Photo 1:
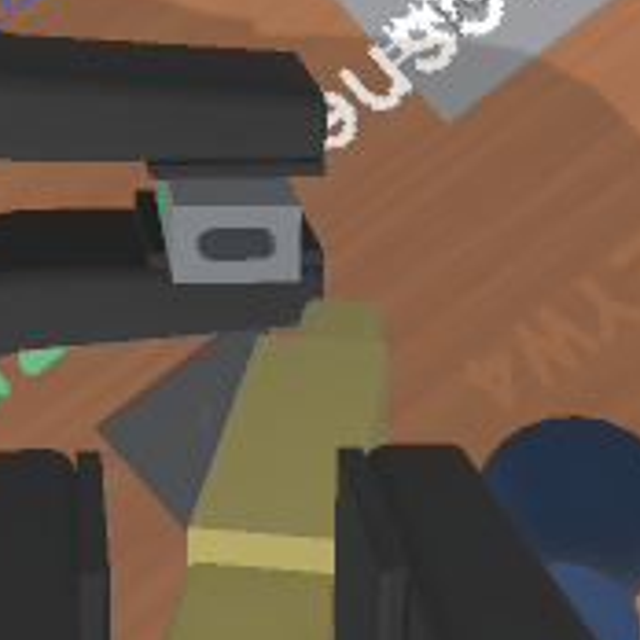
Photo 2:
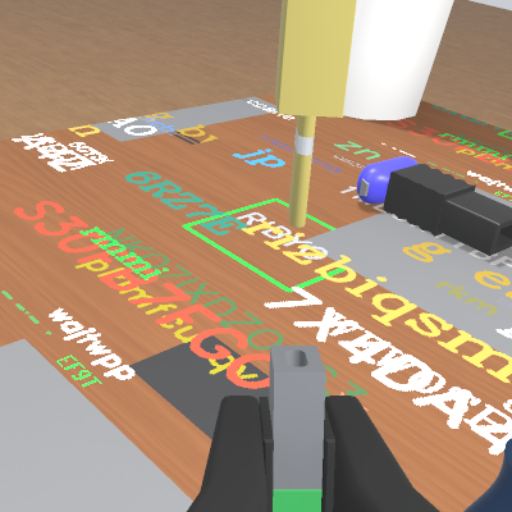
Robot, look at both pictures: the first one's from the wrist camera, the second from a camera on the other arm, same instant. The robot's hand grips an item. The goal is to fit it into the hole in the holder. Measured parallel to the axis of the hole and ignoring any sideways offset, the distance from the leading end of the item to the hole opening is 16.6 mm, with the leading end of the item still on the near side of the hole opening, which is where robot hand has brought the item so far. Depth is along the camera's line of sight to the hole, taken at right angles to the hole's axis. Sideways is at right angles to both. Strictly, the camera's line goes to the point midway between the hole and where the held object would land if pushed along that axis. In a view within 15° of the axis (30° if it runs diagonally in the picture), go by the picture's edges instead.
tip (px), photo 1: [344, 312]
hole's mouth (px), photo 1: [237, 244]
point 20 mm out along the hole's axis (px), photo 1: [263, 326]
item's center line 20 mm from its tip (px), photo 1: [312, 428]
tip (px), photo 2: [296, 219]
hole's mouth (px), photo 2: [296, 358]
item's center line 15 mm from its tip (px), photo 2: [307, 103]
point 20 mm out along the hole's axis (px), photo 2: [300, 199]
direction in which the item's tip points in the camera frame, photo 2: [-0.05, 0.89, 0.46]
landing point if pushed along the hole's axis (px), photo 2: [293, 342]
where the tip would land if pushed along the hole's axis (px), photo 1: [314, 245]
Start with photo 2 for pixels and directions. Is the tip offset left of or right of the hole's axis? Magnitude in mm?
0.4 mm left
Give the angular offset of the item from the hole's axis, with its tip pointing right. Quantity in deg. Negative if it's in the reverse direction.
-4
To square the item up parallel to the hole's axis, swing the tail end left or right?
left
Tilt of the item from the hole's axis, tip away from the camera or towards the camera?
away
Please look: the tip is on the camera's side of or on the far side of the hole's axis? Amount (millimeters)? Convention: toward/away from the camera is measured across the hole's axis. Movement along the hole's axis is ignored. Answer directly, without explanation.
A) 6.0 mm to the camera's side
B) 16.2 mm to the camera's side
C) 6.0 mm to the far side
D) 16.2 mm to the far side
C
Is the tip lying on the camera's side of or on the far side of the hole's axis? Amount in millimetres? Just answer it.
6.0 mm to the far side
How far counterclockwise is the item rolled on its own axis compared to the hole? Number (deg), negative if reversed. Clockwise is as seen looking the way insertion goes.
0
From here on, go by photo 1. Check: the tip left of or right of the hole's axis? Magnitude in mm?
5.6 mm right
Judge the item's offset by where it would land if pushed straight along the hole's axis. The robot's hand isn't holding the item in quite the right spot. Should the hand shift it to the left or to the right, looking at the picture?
It should shift it to the left.
